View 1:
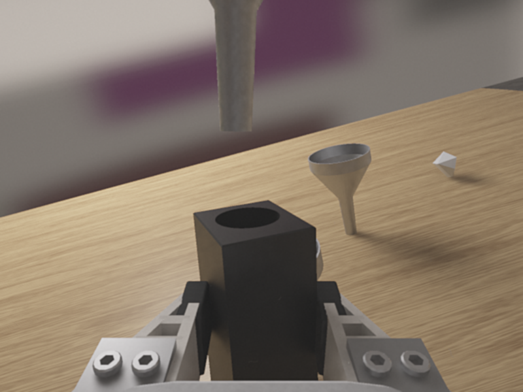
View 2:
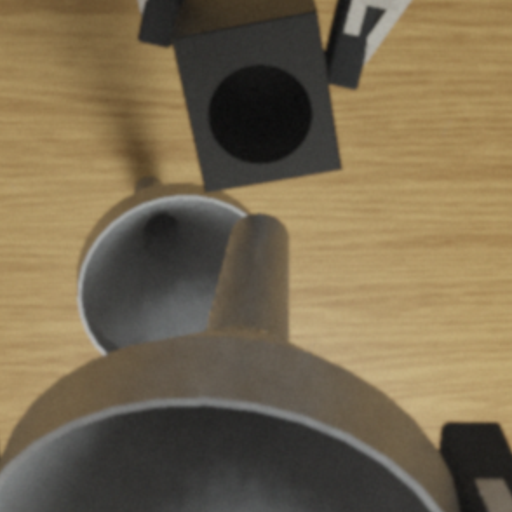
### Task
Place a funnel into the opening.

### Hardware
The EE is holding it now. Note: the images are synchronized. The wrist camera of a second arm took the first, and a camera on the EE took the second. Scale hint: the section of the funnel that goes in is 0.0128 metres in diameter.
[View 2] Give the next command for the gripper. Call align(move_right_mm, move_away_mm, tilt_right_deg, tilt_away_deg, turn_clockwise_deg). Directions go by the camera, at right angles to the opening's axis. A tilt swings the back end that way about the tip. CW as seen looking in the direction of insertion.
align(0.8, -13.9, 4, -3, 0)
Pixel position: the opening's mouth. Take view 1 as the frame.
(247, 217)
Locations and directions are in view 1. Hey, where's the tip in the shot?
(236, 130)
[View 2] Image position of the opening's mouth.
(260, 115)
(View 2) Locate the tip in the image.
(259, 239)
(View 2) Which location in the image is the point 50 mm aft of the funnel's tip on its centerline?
(235, 428)
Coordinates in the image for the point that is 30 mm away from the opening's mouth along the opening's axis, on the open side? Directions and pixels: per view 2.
(262, 175)
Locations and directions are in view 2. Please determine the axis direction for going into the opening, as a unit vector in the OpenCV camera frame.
[0.03, -0.42, 0.91]
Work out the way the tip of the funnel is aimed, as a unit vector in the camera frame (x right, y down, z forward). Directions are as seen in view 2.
[0.10, -0.46, 0.88]
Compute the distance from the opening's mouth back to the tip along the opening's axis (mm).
24.8 mm
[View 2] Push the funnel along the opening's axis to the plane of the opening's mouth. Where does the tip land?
(258, 183)
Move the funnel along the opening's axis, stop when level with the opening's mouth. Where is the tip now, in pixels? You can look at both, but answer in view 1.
(241, 204)
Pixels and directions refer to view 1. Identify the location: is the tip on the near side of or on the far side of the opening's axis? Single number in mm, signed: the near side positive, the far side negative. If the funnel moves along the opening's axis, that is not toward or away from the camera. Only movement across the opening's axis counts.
-13.8
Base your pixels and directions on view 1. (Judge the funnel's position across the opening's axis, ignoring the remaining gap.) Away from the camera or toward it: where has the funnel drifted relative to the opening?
Away from it
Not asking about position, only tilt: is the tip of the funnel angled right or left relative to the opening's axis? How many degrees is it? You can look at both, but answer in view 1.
Left, 4°
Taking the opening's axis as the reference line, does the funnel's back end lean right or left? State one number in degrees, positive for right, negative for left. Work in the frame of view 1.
+4
